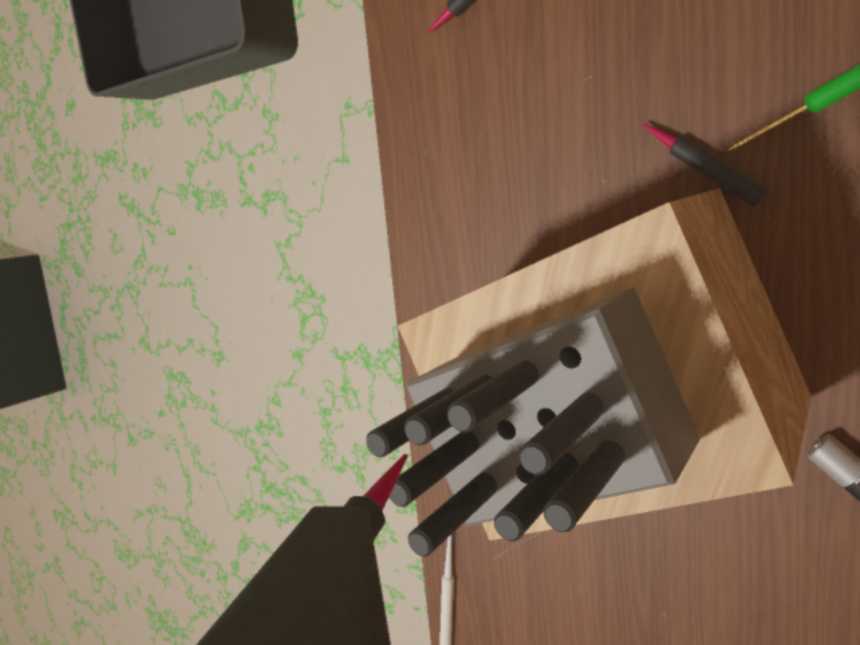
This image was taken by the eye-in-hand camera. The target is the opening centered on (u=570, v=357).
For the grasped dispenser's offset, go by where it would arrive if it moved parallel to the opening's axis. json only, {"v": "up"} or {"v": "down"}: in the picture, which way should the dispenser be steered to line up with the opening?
{"v": "up"}
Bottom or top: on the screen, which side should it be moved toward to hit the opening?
top
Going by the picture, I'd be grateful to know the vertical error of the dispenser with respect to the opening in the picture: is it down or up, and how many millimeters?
Down, 2.7 mm
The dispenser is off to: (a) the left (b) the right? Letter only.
a
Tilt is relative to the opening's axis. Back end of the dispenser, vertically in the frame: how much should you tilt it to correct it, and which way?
16°, up
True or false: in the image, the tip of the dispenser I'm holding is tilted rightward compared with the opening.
False
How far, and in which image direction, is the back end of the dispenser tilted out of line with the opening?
6° to the right
